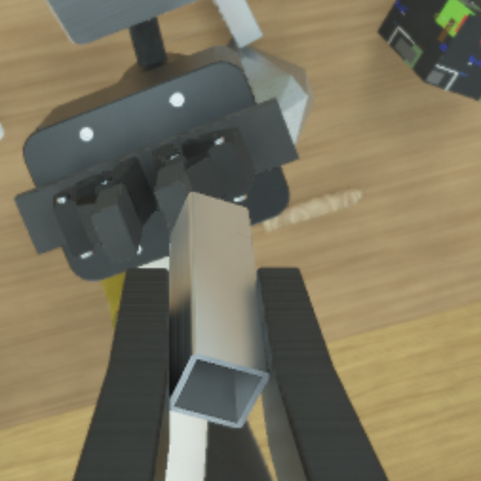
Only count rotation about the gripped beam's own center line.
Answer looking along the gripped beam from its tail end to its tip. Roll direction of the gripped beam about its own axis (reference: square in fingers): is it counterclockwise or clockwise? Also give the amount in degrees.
Clockwise, 20°
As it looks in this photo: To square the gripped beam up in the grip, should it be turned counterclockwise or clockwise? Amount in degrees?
Counterclockwise, 20°
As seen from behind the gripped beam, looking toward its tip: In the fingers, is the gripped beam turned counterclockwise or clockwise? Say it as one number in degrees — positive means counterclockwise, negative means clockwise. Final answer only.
-20
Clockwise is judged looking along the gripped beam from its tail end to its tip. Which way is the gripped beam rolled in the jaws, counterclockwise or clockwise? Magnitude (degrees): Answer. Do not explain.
Clockwise, 20°
